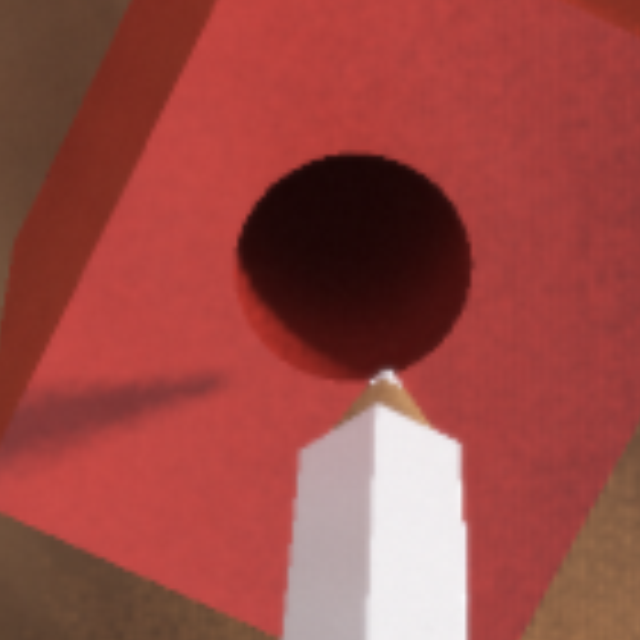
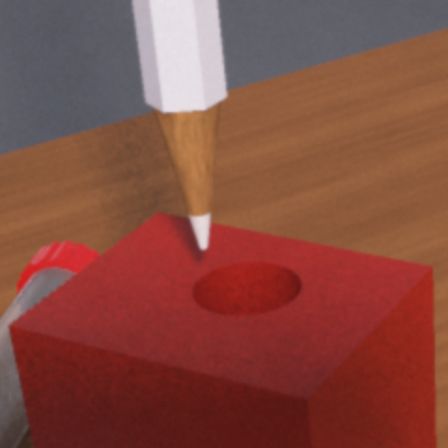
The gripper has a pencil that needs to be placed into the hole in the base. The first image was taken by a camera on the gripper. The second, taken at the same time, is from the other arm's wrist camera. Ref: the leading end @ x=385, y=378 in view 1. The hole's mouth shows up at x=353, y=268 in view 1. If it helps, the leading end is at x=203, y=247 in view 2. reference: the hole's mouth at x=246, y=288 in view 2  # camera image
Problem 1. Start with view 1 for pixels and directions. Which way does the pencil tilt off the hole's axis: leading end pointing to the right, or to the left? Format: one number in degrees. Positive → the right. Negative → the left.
4

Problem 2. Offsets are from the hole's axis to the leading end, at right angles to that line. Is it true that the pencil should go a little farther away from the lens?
No

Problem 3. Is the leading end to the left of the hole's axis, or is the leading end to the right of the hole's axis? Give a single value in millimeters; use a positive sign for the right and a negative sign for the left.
0.6
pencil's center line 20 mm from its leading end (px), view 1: x=380, y=529
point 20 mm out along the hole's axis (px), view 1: x=375, y=397
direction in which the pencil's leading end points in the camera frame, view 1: [0.10, -0.30, 0.95]
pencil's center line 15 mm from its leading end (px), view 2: x=186, y=101
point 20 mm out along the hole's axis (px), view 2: x=228, y=102
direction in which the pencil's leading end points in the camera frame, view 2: [0.06, 0.85, 0.52]
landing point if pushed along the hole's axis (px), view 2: x=209, y=295
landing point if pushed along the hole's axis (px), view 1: x=379, y=344
